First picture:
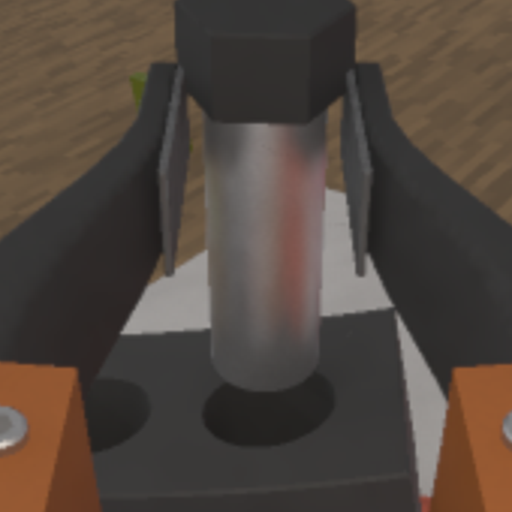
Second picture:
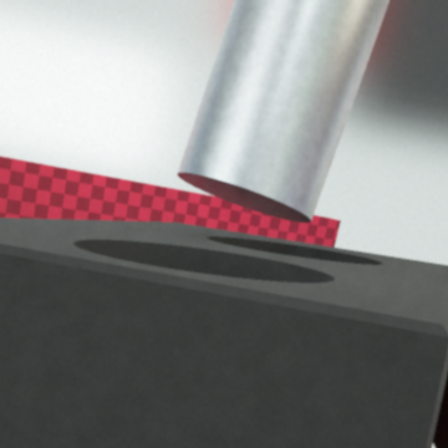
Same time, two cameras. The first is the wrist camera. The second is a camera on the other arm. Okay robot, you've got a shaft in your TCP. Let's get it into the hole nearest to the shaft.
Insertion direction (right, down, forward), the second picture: [-0.14, 0.96, 0.24]
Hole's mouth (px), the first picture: (268, 404)
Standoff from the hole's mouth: 5.6 mm
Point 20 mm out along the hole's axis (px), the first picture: (247, 312)

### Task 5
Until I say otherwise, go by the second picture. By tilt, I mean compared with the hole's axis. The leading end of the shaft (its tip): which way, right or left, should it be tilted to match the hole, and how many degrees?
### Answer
Right, 11°

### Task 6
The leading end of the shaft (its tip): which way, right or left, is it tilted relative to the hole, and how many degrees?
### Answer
Left, 11°
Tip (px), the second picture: (244, 198)
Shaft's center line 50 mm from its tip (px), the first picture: (265, 116)

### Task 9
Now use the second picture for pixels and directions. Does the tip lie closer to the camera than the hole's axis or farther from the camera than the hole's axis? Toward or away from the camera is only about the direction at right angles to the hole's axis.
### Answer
Farther

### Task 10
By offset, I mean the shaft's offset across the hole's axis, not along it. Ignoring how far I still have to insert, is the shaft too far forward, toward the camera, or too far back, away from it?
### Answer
It's too far back.
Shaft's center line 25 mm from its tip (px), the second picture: (308, 11)
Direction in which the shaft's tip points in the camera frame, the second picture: [-0.33, 0.94, 0.11]
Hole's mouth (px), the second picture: (294, 249)
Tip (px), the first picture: (265, 354)

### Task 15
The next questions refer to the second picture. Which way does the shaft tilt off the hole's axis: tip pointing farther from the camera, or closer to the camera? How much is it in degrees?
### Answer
Closer, 8°
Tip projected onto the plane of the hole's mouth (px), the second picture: (238, 240)
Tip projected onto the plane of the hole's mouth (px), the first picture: (270, 378)

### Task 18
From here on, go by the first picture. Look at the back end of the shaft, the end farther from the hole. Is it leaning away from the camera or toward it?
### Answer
Toward it
